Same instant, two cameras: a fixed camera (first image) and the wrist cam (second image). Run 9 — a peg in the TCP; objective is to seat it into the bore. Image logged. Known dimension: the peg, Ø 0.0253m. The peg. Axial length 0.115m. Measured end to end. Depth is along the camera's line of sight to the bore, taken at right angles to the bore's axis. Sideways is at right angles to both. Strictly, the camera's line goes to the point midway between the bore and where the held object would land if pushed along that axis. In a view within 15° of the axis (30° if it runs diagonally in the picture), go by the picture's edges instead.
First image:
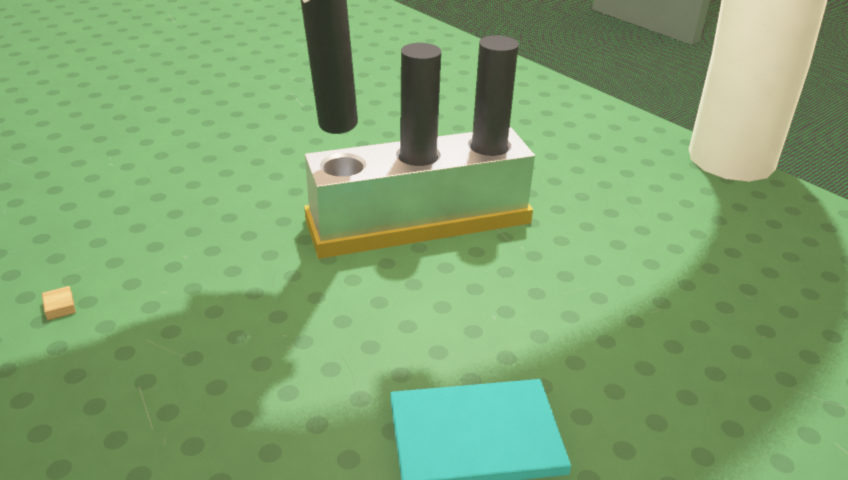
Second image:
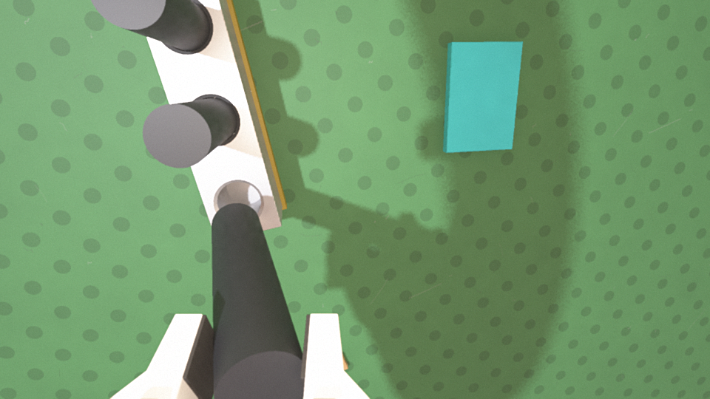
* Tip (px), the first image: (338, 121)
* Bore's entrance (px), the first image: (343, 164)
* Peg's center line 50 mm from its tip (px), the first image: (330, 53)
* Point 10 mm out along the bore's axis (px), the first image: (342, 151)
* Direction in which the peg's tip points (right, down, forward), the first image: [0.01, 0.68, 0.73]
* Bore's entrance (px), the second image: (238, 203)
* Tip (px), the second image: (236, 224)
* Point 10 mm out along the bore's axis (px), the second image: (236, 208)
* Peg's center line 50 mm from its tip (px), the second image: (243, 270)
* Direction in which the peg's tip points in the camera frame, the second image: [-0.34, -0.32, 0.88]
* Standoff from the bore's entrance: 33.1 mm
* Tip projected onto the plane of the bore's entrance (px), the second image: (243, 206)
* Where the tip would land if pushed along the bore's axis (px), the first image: (340, 166)

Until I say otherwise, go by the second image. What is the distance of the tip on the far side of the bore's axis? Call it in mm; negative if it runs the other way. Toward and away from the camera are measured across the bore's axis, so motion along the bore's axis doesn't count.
0.9

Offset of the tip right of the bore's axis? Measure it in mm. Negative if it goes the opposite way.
3.0

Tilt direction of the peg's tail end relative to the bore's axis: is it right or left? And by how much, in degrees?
Right, 11°

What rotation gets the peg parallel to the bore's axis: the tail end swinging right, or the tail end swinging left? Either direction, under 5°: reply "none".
Left

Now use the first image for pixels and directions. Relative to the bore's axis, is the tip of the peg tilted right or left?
Right

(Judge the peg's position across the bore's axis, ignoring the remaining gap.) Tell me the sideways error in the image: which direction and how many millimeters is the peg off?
Left, 2.1 mm

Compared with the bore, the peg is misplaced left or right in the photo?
Left
